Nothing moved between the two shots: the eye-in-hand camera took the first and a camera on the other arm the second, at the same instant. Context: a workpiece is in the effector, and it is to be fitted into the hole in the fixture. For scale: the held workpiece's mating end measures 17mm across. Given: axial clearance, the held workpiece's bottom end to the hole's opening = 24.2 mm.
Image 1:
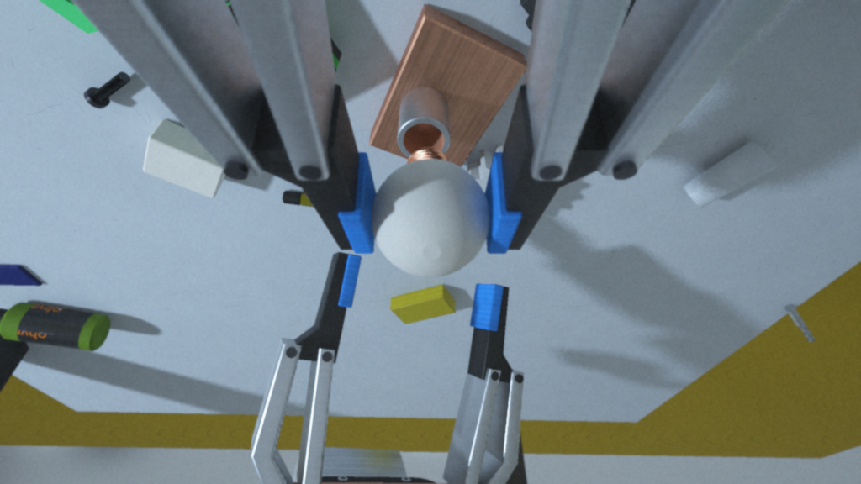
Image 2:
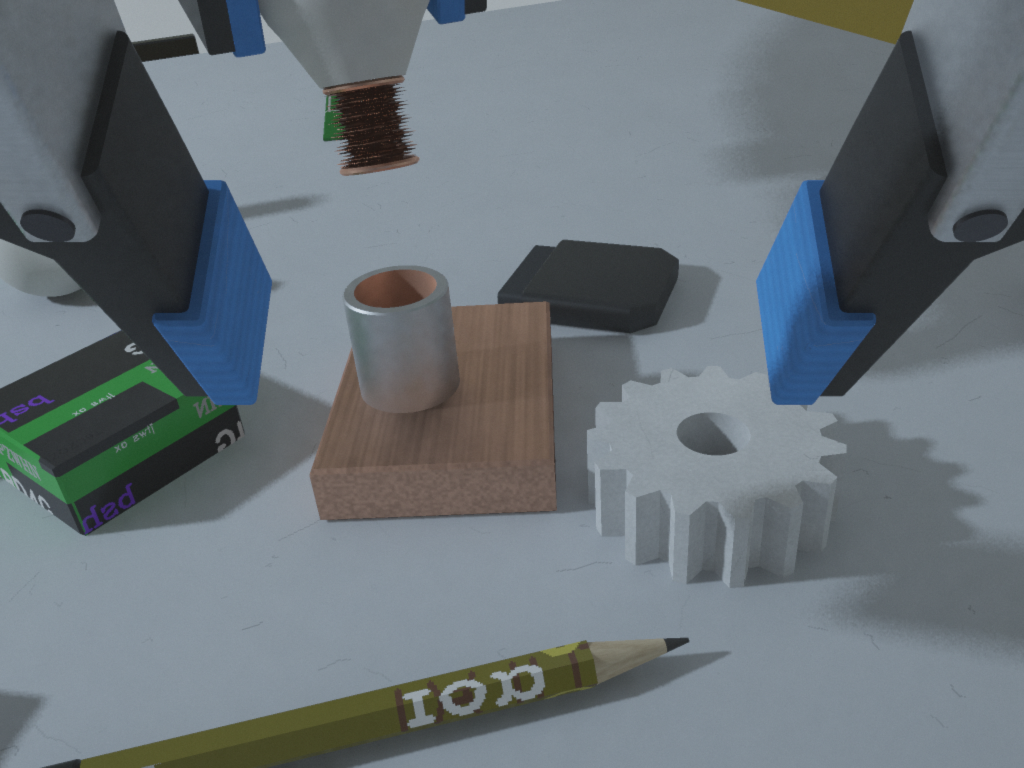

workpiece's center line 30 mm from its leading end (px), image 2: [349, 11]
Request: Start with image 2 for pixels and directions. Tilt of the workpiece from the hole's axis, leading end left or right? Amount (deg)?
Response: right, 2 deg
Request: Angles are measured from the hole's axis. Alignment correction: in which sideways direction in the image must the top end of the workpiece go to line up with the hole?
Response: Right
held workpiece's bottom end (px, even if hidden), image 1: [428, 167]
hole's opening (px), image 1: [423, 141]
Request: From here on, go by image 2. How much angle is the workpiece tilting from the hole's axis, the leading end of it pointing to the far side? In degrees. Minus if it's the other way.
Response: -15
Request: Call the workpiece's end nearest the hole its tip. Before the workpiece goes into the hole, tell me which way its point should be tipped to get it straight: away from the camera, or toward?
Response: Away
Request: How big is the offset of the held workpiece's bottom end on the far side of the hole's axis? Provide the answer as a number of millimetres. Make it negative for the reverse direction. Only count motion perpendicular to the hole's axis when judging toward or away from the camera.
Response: 5.7
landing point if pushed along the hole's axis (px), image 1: [428, 130]
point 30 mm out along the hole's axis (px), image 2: [373, 150]
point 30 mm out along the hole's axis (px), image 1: [422, 188]
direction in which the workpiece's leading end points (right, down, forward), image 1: [-0.02, -0.56, 0.83]
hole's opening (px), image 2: [395, 287]
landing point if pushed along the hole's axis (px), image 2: [396, 275]
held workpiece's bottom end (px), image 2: [380, 168]
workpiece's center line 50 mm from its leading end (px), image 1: [431, 240]
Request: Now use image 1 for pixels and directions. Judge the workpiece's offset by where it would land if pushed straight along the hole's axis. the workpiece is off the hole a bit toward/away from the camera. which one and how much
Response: toward, 5.4 mm
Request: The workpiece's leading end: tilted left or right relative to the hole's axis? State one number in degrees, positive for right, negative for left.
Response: -1
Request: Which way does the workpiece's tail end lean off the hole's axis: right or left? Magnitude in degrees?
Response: right, 1 deg
